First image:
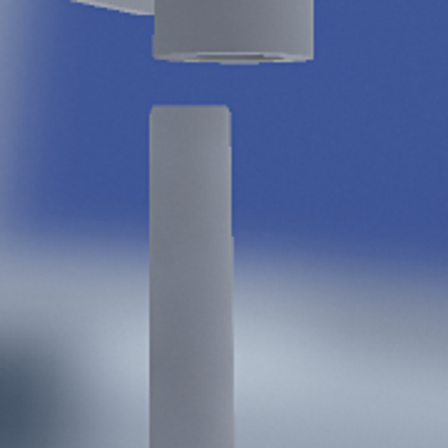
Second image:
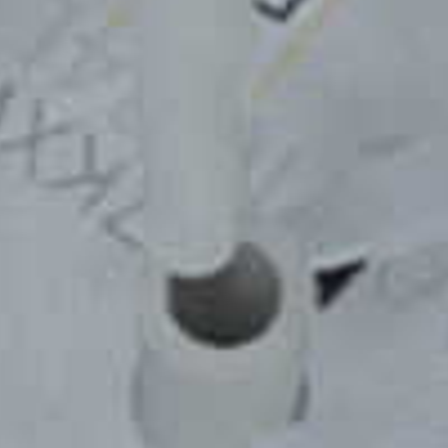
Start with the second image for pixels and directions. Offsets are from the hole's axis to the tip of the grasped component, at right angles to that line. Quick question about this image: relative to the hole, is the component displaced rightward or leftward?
It's displaced leftward.
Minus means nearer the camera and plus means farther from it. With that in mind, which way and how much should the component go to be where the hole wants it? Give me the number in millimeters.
-4 mm
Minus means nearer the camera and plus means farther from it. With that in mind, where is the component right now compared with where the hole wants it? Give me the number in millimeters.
+4 mm
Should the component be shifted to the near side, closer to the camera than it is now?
Yes
